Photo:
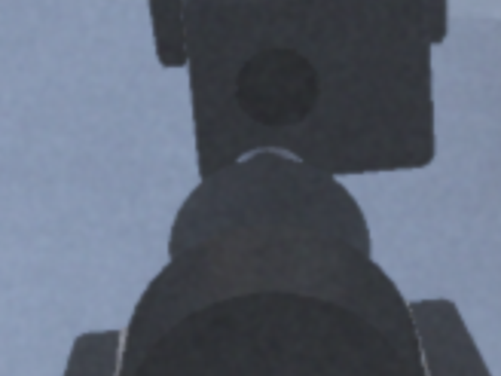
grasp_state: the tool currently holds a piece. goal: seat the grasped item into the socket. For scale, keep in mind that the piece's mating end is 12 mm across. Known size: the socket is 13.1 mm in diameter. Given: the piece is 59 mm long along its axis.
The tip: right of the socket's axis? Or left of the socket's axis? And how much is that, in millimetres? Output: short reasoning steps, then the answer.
Tip at (269, 185), socket at (277, 88)
Gap along the axis ≈ 26.9 mm
Pushed straight in, it lands at (261, 118)
Its miss has a component of 19.9 px left
Scale that way ≈ 6.31 px/mm
Offset = 19.9 / 6.31 = 3.2 mm
Answer: left, 3.2 mm
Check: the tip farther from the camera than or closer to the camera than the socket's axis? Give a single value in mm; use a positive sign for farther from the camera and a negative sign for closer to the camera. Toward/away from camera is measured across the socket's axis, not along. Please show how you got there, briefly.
Tip at (269, 185), socket at (277, 88)
Gap along the axis ≈ 26.9 mm
Pushed straight in, it lands at (261, 118)
Its miss has a component of 27.4 px farther from the camera
Scale that way ≈ 5.95 px/mm
Offset = 27.4 / 5.95 = 4.6 mm
Answer: 4.6
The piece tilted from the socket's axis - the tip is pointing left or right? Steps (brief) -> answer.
Tip at (269, 185)
30 mm back along its center line: (270, 286)
If it were straight, that would be at (280, 285)
The difference has a component of 10.1 px left
At about 8.41 px/mm, that's 10.1 / 8.41 = 1.2 mm
Its rear end leans asin(1.2 / 30) = 2° that way, so its tip points right
Answer: right
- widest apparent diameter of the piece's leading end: 81 px
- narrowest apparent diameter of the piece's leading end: 75 px
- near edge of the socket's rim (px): (272, 49)
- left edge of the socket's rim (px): (236, 94)
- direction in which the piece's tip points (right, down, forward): [-0.02, -0.28, 0.96]
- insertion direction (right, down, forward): [-0.06, -0.28, 0.96]
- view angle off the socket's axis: 19°
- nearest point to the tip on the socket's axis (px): (287, 152)
